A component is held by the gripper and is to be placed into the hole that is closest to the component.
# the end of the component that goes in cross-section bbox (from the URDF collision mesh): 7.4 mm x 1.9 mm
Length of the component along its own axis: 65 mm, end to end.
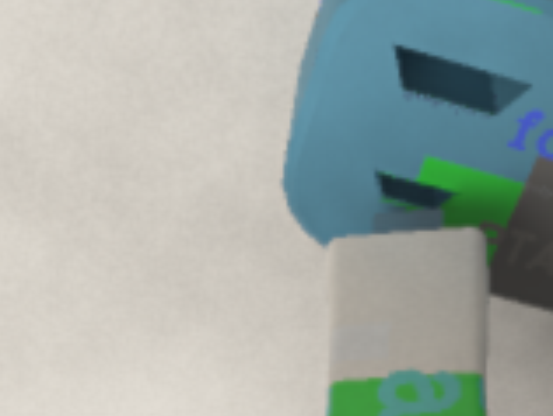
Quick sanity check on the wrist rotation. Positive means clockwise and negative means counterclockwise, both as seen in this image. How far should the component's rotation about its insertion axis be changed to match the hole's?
23°
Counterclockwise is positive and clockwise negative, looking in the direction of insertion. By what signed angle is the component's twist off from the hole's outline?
+23°
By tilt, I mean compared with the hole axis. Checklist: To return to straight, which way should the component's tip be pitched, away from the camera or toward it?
The tip should be pitched 3° toward the camera.
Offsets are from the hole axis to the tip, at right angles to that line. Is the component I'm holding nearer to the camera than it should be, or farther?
It's farther than it should be.
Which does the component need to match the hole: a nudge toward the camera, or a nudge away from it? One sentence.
It needs a nudge toward the camera.
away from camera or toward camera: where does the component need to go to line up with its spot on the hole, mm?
toward camera, 1.3 mm
